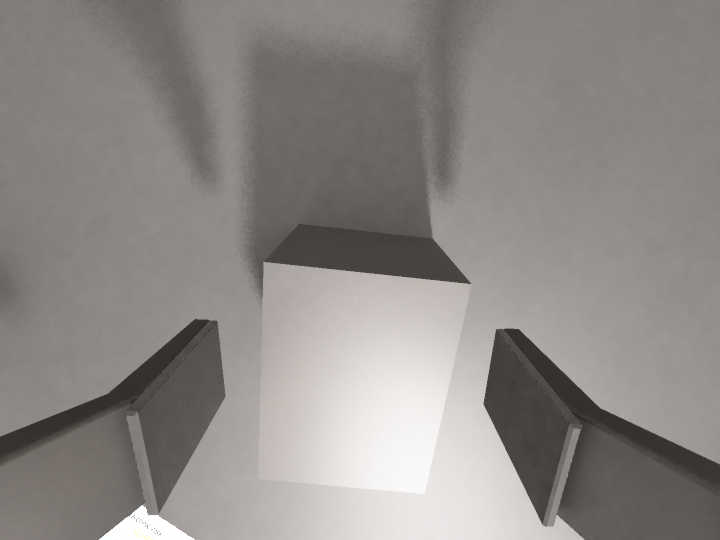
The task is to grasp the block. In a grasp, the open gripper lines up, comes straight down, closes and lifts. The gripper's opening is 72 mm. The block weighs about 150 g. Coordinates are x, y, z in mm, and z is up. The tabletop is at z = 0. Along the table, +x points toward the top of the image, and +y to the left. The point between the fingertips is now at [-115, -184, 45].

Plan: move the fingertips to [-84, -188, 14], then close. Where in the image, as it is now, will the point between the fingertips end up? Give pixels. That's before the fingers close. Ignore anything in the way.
[368, 227]

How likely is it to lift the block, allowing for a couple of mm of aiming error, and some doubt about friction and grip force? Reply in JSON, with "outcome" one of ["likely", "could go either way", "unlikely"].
{"outcome": "likely"}

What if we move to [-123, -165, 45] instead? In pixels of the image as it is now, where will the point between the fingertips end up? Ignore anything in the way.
[288, 388]

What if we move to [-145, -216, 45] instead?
[466, 450]
